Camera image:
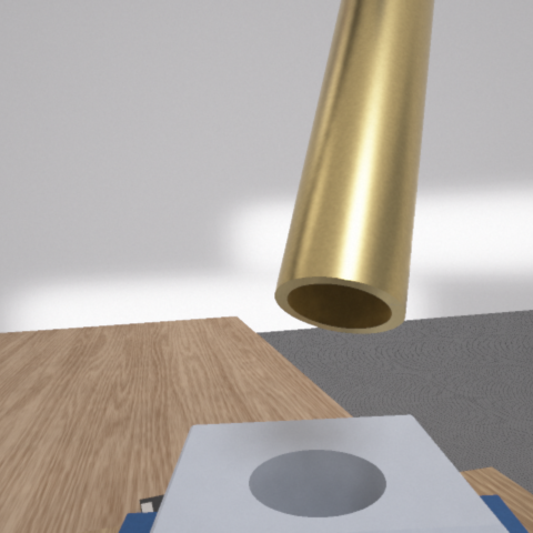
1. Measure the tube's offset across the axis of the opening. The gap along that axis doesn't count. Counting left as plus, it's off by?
-5 mm

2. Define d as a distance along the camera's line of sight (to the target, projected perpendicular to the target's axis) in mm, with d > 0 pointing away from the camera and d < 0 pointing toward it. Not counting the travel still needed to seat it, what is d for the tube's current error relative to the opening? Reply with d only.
-3

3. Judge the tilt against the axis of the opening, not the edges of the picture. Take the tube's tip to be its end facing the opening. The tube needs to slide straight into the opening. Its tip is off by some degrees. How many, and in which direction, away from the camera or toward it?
32 degrees, toward the camera.

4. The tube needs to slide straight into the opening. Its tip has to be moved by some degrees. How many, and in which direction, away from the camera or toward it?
32 degrees, away from the camera.

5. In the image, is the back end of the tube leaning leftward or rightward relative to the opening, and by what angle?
Rightward, 11°
